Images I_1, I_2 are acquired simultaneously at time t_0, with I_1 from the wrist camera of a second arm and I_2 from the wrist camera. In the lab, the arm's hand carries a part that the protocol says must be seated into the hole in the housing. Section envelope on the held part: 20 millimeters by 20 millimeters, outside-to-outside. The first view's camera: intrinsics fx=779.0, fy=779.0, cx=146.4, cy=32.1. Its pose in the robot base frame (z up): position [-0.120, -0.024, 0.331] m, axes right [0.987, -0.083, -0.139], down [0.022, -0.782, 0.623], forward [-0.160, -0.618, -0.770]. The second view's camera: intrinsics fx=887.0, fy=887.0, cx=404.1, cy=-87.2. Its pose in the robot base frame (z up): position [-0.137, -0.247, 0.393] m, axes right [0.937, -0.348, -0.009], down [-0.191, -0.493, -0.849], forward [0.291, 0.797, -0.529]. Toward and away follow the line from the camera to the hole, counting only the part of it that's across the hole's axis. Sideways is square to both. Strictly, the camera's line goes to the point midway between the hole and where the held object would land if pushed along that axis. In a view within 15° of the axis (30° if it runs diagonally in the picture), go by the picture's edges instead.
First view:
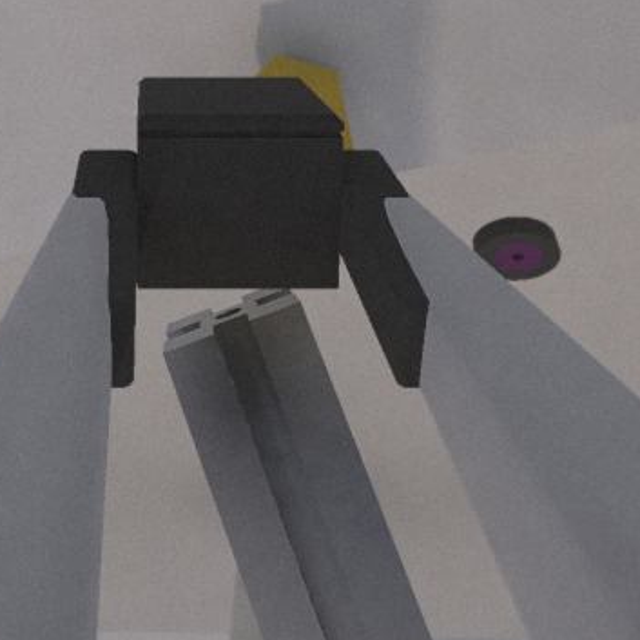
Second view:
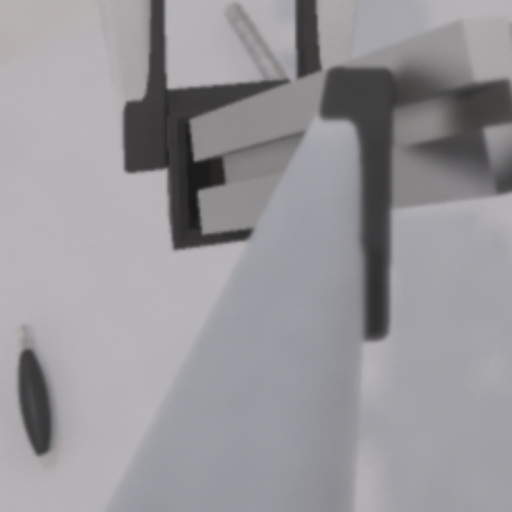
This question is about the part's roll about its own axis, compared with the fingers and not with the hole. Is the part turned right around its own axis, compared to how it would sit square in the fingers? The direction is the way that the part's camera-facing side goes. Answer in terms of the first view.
no

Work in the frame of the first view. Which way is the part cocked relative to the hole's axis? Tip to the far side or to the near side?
far side

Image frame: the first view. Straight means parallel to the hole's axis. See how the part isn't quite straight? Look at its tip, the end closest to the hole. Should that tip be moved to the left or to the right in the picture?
Right

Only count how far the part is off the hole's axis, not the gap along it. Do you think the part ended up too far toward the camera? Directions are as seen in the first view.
Yes

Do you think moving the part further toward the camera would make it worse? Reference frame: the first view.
Yes

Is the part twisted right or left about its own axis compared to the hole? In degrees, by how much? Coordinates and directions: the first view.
0.3° left
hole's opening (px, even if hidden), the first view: (227, 249)
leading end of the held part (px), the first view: (228, 313)
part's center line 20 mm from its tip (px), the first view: (279, 450)
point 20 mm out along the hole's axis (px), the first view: (225, 372)
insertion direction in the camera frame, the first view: [0.00, -0.99, -0.14]
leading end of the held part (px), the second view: (246, 167)
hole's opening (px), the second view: (242, 173)
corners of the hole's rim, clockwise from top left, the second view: (186, 125), (292, 115), (296, 218), (189, 233)
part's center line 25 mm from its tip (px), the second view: (314, 151)
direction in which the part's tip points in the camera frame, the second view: [-0.58, 0.32, 0.75]
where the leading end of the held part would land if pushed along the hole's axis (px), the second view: (241, 156)
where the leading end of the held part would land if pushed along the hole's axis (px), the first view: (229, 258)

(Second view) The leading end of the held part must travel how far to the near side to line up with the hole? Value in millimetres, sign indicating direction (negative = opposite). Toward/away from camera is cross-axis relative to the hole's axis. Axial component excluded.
-3.1

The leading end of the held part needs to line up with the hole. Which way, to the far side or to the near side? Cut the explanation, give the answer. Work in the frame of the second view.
far side
